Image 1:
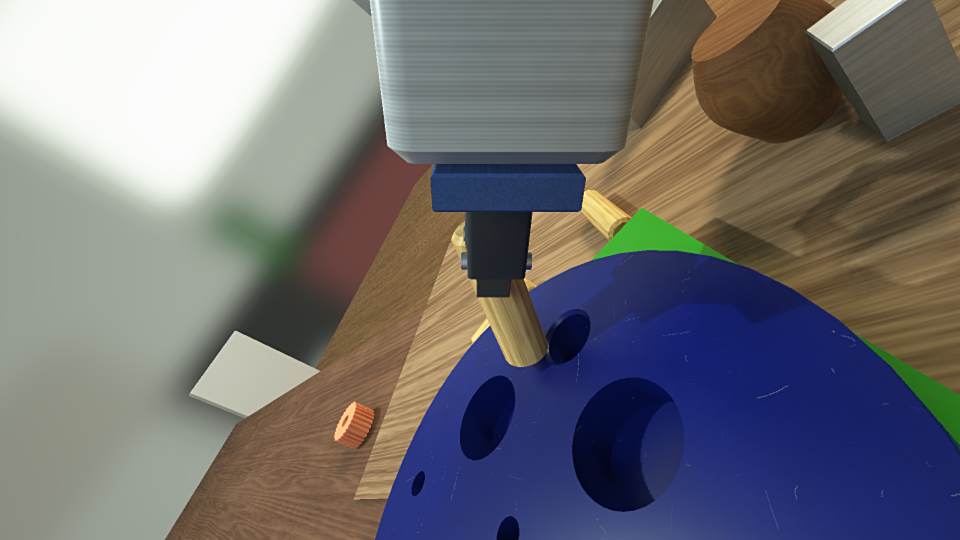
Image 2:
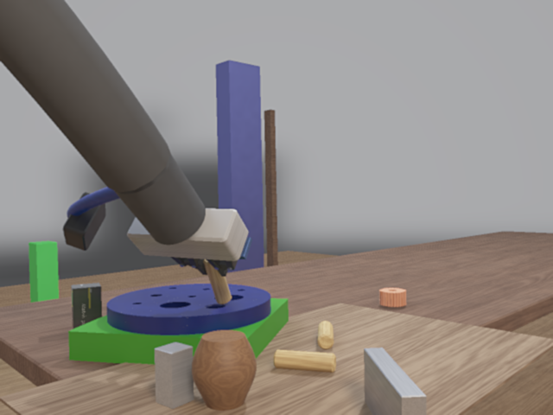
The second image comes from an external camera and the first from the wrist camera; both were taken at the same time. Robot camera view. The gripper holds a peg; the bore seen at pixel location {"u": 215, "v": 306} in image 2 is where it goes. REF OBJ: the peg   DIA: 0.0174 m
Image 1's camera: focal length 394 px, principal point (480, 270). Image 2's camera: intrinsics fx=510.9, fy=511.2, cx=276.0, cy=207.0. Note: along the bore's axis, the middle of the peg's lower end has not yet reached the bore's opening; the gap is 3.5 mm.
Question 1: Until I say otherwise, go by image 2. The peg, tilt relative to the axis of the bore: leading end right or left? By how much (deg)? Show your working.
Leading end at (224, 300)
30 mm back along its center line: (217, 279)
If it were straight, that would be at (223, 273)
The difference has a component of 6.2 px left
At about 0.91 px/mm, that's 6.2 / 0.91 = 6.8 mm
Its tail end leans asin(6.8 / 30) = 13° that way, so its leading end points right
Answer: 13° right
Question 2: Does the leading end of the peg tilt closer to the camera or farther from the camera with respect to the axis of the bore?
Farther
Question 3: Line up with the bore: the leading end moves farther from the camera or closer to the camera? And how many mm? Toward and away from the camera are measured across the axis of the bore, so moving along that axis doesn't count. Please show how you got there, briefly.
Image 2: leading end at (224, 300), bore at (215, 306)
Image 1: leading end at (527, 353), bore at (565, 336)
Let g be the gap along the axis, d the offset away from image 2's camera, and s the offset to the right in image 2
s ≈ 10.1 mm
In image 2 it looks 6.3 mm out along the axis: 0.98 g + 0.21 d = 6.3
In image 1 it looks 13.9 mm across the axis (down is positive): 1.0 d + 0.05 s = 13.9
Solving: g = 3.6 mm, d = 13.4 mm
Answer: 13.4 mm closer
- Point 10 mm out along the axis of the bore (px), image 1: (546, 323)
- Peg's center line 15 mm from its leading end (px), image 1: (515, 325)
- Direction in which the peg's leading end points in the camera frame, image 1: [0.34, 0.80, 0.50]
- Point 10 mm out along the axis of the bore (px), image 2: (214, 297)
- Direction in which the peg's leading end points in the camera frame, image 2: [0.19, 0.85, 0.49]
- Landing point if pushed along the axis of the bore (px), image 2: (224, 303)
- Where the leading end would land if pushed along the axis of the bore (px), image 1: (533, 357)
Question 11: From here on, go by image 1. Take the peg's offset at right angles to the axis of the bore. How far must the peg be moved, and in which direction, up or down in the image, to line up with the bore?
13.4 mm up
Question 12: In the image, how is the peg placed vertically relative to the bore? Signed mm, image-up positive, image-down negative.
-13.4 mm
